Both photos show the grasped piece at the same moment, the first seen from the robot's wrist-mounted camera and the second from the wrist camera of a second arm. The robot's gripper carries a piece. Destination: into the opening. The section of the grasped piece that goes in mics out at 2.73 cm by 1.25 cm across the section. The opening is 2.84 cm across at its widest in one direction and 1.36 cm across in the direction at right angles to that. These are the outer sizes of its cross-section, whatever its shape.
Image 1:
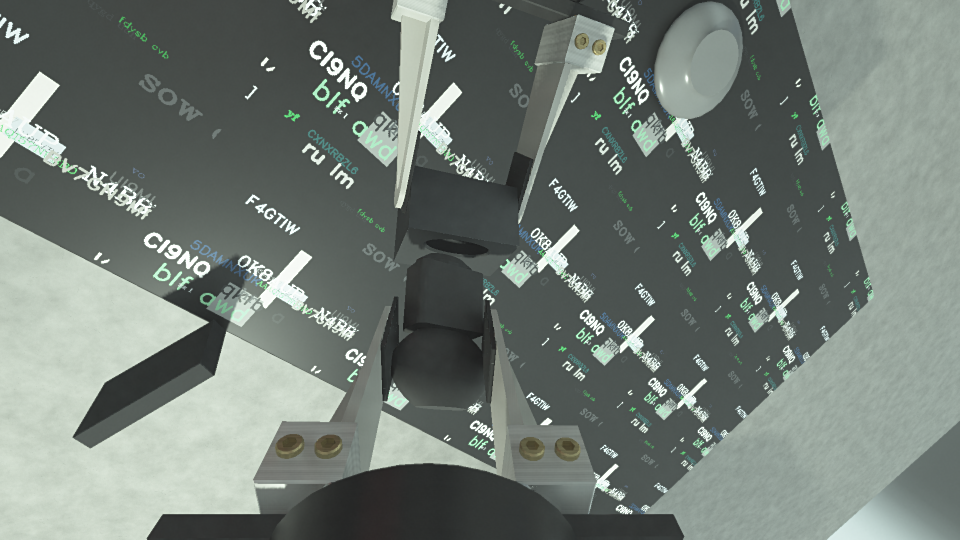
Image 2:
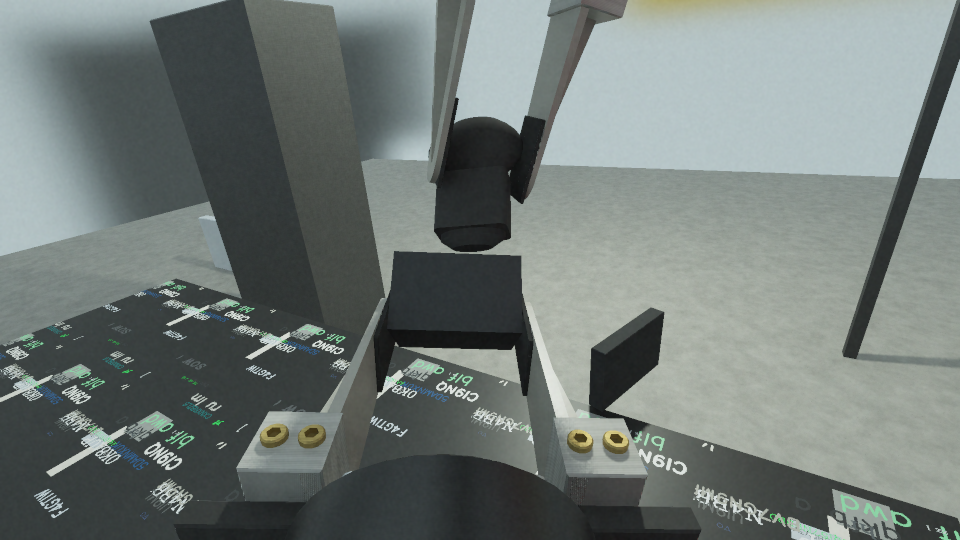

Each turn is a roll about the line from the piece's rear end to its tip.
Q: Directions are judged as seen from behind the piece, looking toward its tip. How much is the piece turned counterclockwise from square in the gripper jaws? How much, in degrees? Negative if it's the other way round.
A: -30
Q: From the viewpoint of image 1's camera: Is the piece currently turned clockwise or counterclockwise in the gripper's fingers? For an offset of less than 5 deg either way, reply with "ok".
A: clockwise
